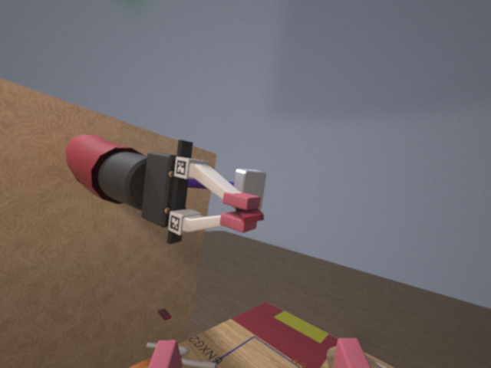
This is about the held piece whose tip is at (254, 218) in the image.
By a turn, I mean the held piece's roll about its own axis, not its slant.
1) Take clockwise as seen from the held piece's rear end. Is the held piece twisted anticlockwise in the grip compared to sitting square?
no

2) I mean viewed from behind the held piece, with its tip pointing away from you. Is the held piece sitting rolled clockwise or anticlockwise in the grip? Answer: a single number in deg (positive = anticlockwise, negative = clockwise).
-15

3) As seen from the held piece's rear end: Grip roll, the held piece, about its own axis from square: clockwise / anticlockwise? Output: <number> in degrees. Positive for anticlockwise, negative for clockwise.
-15

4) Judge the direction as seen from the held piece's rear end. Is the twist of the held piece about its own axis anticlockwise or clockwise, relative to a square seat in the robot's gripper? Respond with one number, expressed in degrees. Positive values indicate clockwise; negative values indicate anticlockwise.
15
